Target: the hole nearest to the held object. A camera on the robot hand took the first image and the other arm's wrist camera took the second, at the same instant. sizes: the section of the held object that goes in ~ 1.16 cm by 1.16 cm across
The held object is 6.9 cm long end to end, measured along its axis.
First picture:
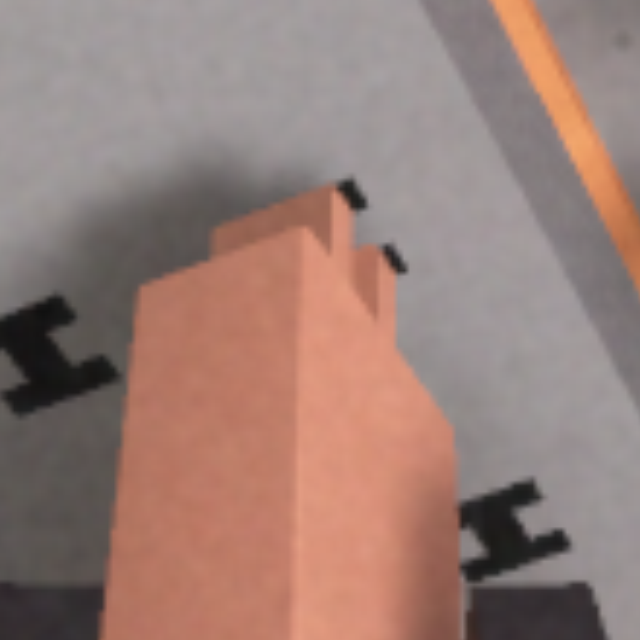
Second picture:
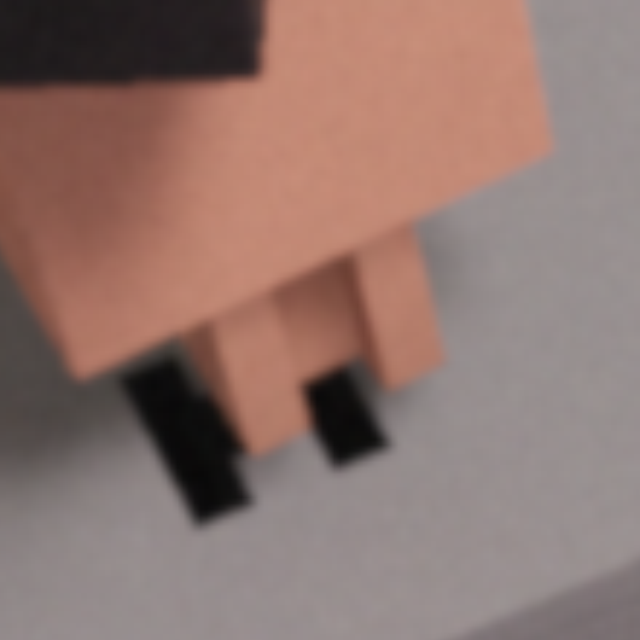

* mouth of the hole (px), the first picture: (321, 248)
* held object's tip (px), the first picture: (304, 247)
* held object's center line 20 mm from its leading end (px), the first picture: (300, 419)
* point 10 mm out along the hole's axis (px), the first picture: (322, 320)
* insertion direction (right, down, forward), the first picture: [0.00, -0.57, 0.82]
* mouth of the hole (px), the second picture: (252, 411)
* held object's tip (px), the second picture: (305, 344)
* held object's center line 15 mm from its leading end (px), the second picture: (252, 158)
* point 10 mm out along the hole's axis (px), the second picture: (232, 296)
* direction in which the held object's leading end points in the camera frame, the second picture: [0.20, 0.70, 0.69]
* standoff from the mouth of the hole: 3.9 mm
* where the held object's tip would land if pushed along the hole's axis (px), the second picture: (312, 389)
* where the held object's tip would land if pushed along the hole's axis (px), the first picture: (304, 219)

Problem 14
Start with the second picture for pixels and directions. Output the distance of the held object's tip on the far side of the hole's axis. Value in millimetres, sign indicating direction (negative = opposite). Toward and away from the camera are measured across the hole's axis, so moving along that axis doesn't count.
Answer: 0.9

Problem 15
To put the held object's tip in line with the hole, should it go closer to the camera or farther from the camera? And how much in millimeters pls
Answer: 0.9 mm closer

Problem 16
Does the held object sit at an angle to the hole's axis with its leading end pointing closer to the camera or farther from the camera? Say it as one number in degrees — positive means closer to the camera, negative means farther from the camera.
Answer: 2.2

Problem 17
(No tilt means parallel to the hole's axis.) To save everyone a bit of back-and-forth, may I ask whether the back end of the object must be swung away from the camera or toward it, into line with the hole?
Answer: Toward

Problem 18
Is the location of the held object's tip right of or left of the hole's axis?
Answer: right

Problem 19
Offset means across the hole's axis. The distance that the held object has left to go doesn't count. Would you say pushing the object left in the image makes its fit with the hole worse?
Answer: No

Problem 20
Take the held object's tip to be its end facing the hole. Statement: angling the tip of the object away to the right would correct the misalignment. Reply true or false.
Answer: false

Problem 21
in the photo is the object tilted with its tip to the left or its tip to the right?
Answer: right
